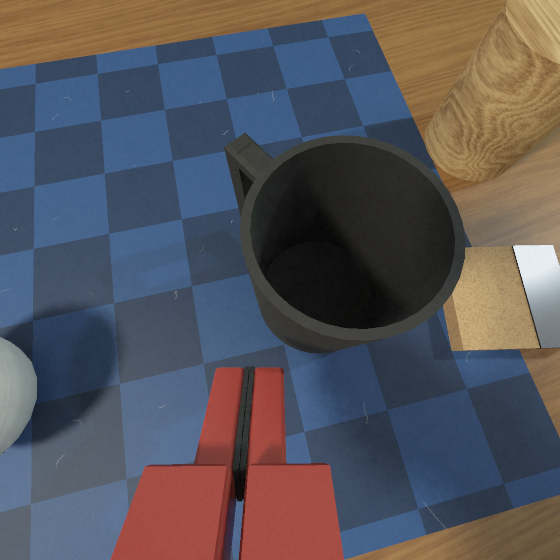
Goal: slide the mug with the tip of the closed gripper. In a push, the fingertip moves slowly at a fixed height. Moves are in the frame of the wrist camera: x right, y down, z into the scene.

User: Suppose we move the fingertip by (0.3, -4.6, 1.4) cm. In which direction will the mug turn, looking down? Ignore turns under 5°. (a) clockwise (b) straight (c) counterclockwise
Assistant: a

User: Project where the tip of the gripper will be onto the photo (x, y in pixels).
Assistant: (260, 265)

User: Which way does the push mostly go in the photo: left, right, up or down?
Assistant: up

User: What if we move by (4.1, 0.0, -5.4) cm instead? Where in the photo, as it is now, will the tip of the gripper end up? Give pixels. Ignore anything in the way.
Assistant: (427, 477)

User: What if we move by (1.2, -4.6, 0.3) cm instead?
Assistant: (281, 263)

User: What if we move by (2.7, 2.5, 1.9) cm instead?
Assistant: (315, 421)

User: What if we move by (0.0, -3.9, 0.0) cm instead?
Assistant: (250, 281)

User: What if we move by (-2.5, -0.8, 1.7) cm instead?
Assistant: (197, 350)

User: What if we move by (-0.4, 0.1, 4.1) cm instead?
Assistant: (250, 356)

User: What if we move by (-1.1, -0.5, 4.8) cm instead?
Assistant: (240, 342)

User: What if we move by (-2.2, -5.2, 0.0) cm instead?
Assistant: (194, 247)
